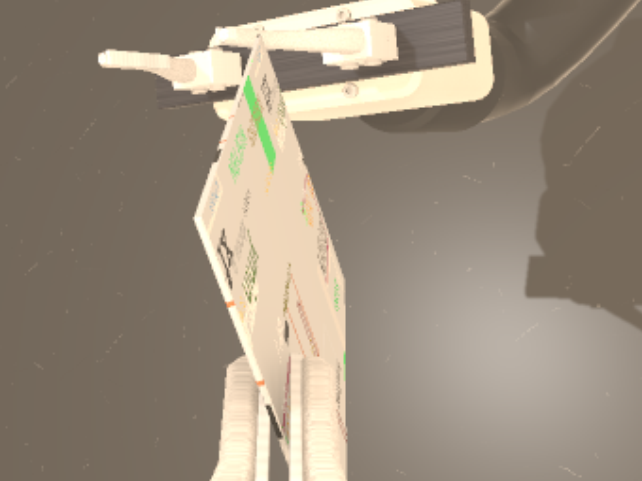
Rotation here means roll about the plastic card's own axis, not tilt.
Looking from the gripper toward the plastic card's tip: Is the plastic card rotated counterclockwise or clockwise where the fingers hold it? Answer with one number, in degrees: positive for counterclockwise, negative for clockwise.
19
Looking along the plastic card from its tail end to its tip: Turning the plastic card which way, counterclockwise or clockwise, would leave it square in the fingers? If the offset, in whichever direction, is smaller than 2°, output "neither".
Clockwise
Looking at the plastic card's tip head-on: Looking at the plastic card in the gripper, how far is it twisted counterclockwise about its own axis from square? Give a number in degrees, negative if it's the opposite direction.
-19
